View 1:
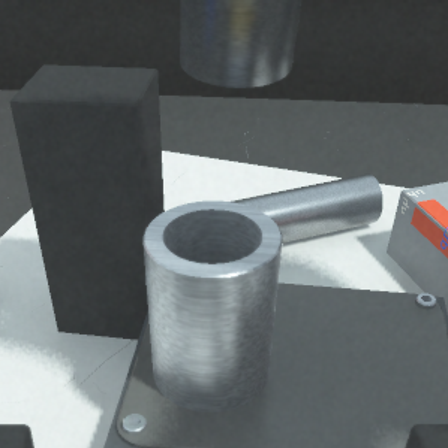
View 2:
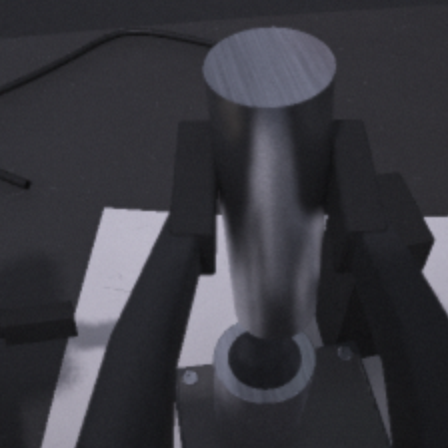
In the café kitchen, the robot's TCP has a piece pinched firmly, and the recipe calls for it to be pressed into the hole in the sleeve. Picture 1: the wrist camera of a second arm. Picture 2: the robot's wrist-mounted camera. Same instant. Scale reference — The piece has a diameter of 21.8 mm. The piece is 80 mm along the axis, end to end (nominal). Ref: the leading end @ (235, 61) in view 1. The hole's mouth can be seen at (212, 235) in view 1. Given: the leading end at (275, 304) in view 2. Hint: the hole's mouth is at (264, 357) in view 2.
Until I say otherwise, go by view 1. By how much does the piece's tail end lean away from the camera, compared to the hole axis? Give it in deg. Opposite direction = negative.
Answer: -5
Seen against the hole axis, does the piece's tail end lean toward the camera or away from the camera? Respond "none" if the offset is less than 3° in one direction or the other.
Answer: Toward
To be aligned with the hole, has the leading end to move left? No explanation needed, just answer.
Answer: Yes
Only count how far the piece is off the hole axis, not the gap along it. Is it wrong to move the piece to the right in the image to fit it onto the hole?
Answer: Yes
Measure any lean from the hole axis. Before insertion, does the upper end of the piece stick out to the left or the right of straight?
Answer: right
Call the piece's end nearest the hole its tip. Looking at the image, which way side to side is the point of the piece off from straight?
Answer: Left
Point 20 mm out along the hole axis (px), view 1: (213, 156)
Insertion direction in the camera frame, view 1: [0.03, 0.72, 0.69]
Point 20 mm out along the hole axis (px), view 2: (268, 327)
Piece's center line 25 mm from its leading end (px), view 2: (274, 252)
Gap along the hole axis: 40 mm
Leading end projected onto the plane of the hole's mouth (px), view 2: (267, 368)
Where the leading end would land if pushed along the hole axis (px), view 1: (229, 236)
